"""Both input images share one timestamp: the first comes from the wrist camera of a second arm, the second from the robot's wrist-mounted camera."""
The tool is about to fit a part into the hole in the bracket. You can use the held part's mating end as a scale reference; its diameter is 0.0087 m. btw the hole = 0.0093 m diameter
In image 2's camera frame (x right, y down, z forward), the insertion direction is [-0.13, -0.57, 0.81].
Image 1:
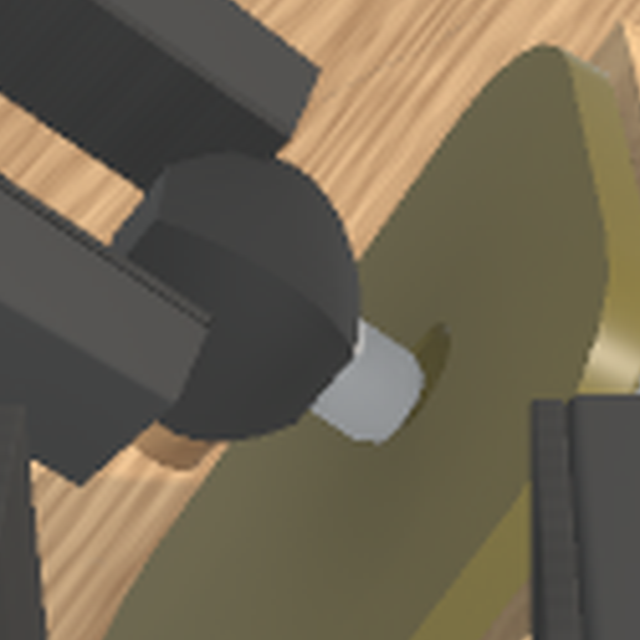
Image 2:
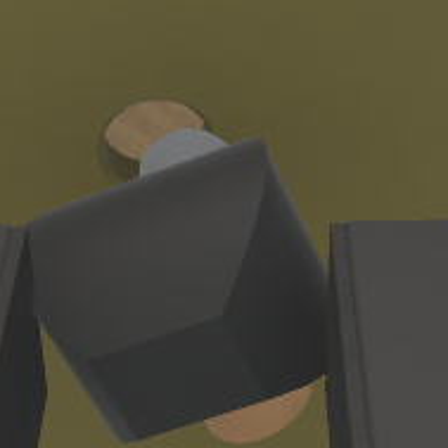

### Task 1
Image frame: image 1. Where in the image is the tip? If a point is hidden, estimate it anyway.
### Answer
[398, 407]
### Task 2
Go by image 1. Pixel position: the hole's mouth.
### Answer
[418, 376]
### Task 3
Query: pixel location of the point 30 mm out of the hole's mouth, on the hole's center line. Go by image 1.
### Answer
[110, 221]
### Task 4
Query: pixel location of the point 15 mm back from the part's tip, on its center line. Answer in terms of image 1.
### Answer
[256, 310]
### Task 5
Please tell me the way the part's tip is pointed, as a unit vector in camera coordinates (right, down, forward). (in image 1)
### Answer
[0.79, 0.56, 0.25]
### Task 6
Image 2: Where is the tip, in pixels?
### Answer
[191, 162]
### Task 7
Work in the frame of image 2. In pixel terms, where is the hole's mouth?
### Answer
[156, 148]
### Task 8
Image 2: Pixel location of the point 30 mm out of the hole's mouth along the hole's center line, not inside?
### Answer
[192, 399]
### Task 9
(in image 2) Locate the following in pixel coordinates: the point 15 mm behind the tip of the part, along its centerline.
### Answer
[185, 268]
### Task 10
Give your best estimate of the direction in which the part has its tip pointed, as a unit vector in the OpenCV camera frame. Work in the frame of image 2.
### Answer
[0.00, -0.54, 0.84]
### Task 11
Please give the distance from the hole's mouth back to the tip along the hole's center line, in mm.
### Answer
1
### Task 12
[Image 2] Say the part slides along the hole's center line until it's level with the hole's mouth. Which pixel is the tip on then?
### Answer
[190, 158]
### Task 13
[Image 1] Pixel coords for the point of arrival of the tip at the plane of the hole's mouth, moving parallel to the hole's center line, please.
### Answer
[405, 410]
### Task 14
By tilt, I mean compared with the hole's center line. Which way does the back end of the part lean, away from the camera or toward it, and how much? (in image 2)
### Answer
Toward the camera, 3 degrees.
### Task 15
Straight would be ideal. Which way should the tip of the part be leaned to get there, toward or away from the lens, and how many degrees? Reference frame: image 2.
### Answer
Toward the lens, 3°
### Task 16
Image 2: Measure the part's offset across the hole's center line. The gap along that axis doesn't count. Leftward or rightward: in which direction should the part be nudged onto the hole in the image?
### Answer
Leftward
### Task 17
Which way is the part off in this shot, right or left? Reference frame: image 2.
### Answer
It's off to the right.
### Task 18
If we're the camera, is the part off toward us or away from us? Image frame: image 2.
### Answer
away from us
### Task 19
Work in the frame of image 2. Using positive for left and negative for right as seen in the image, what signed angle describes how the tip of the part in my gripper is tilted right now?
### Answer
-7°
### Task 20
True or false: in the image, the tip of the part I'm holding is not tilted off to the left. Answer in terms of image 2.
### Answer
True
